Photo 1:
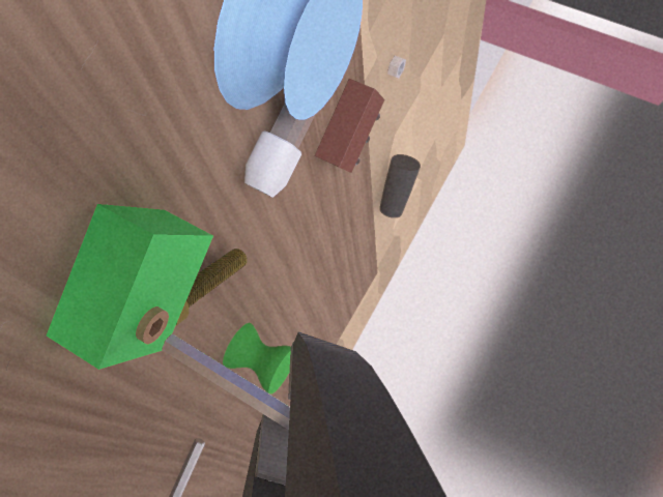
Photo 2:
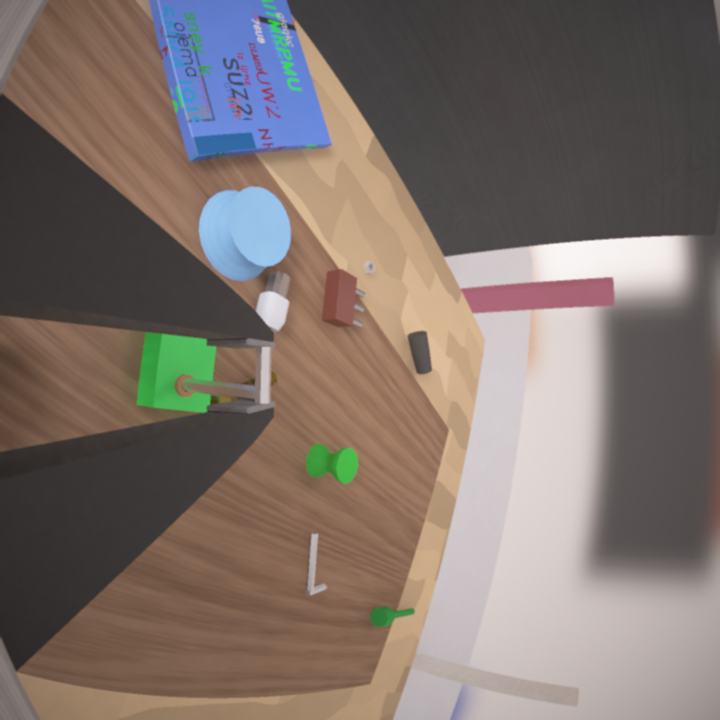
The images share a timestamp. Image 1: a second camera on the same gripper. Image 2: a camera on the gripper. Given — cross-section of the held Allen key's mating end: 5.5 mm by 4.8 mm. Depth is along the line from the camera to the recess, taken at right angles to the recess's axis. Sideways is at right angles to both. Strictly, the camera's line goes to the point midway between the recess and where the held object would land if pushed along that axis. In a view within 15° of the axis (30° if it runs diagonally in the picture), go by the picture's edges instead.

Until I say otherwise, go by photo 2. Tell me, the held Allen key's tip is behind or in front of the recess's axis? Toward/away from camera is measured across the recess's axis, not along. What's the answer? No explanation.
in front
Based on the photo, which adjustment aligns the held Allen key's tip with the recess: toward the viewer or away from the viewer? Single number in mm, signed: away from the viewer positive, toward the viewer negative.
4.4
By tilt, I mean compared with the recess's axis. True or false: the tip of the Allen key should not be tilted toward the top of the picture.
True
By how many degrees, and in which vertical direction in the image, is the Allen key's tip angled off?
3° up
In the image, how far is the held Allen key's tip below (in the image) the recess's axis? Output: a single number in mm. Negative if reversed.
-0.5
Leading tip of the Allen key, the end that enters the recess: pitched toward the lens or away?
Toward the lens
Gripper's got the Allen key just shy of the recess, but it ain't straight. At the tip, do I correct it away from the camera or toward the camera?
Away
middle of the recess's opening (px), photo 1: (156, 327)
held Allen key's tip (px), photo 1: (167, 342)
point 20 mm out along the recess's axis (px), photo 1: (215, 362)
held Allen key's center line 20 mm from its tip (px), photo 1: (230, 381)
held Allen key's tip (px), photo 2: (186, 384)
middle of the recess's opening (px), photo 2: (187, 385)
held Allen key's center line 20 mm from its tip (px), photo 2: (215, 388)
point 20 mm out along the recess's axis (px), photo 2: (211, 386)
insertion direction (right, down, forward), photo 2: [-0.82, 0.01, 0.57]
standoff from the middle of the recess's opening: 7.1 mm
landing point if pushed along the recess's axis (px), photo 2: (178, 384)
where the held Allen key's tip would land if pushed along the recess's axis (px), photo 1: (146, 329)
